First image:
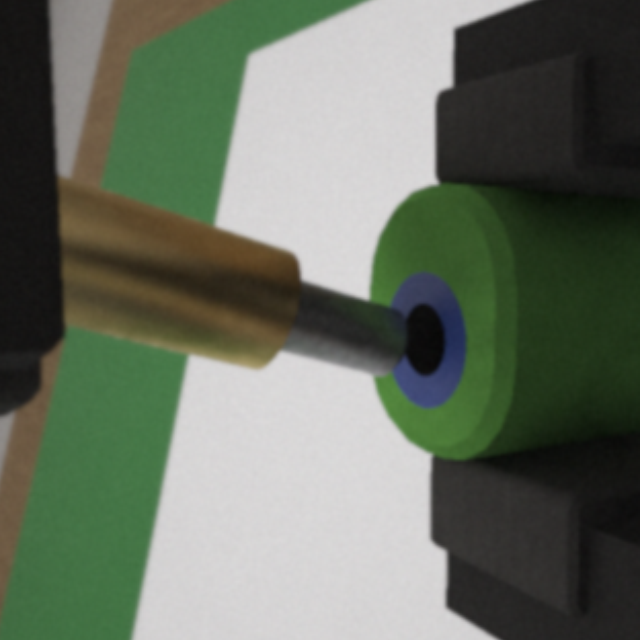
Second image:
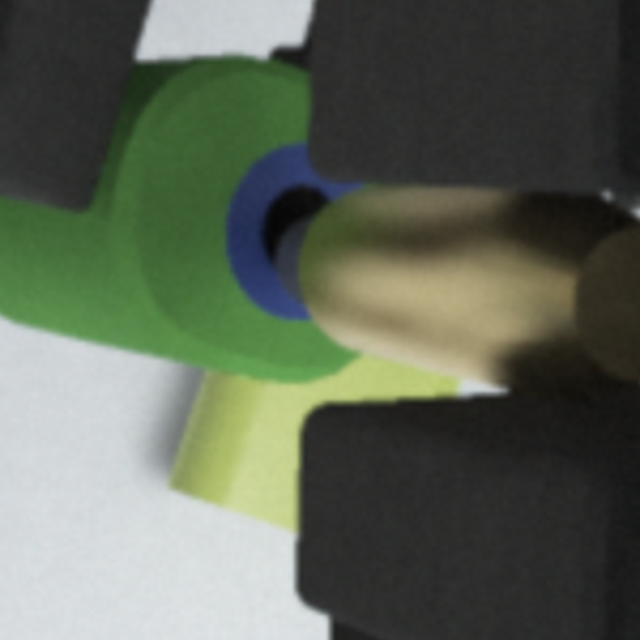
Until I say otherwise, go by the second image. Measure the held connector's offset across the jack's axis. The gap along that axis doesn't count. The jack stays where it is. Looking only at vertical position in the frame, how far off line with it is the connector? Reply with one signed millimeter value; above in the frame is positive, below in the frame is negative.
-1.7 mm
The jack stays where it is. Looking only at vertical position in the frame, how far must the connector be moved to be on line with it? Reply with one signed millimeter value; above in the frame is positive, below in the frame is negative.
+1.7 mm
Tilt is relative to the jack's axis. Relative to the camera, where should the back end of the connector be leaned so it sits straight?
Away from the camera
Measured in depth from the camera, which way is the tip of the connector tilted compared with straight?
Away from the camera
